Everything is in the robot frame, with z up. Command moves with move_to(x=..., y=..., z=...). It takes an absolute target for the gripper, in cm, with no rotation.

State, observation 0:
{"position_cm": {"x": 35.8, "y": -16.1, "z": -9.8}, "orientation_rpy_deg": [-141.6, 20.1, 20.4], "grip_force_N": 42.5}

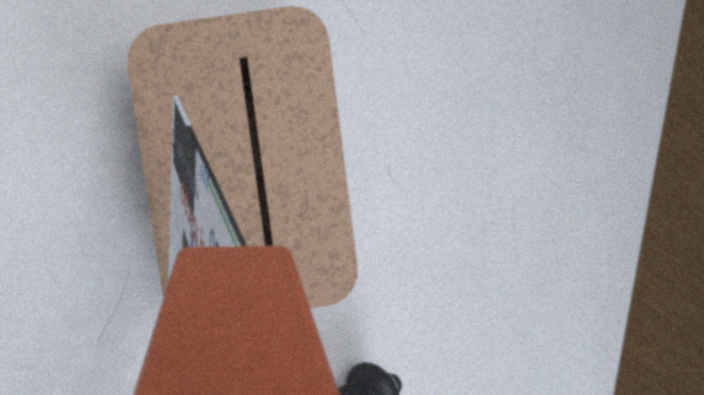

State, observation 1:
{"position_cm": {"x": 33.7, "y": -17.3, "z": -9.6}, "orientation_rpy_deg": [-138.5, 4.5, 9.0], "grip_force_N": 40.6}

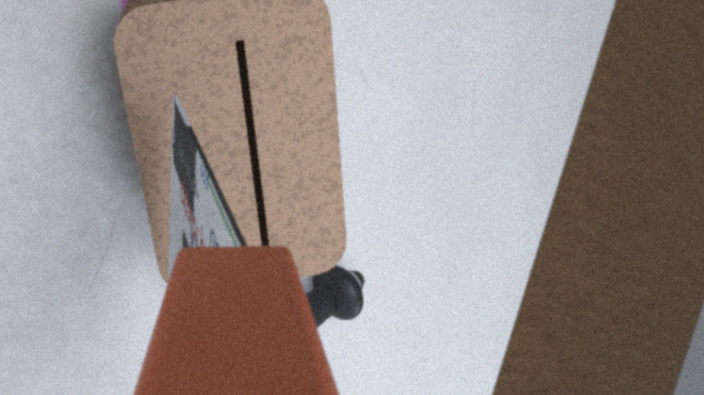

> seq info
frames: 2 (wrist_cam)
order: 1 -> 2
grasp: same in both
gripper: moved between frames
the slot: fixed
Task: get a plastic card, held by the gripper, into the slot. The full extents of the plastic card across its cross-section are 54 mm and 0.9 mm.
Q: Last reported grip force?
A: 40.6 N
